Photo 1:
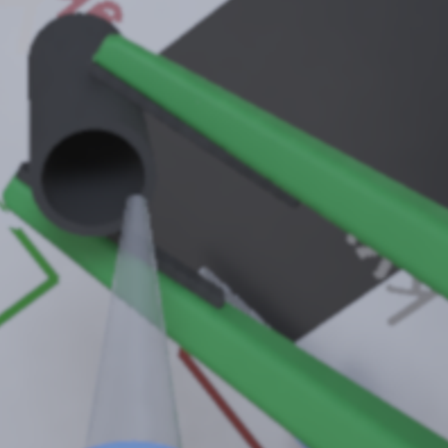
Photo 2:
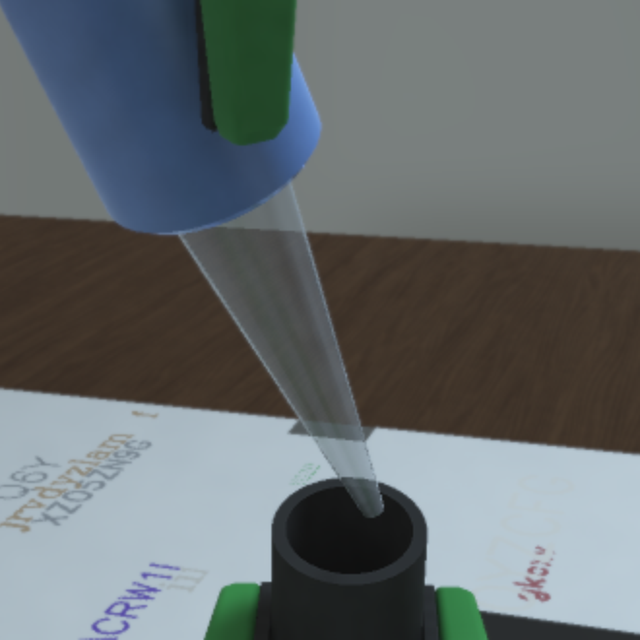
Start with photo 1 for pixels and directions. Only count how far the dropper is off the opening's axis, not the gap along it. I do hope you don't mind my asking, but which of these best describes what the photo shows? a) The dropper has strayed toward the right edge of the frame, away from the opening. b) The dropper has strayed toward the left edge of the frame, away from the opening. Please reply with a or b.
a
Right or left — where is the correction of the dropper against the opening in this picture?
Left
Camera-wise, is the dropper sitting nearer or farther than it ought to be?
farther
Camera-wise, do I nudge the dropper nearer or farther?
nearer
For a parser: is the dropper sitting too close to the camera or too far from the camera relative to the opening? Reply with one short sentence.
It is too far from the camera.
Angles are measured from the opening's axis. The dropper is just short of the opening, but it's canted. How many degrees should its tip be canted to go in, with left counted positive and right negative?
+7°
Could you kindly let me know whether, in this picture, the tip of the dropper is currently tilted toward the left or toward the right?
The tip is tilted toward the right.
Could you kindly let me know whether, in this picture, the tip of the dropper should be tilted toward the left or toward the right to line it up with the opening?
The tip should be tilted toward the left.
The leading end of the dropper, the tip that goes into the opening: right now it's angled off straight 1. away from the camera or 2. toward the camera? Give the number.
2
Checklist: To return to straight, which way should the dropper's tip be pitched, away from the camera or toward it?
The tip should be pitched 20° away from the camera.
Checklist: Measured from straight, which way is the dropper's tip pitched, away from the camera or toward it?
The tip is pitched 20° toward the camera.
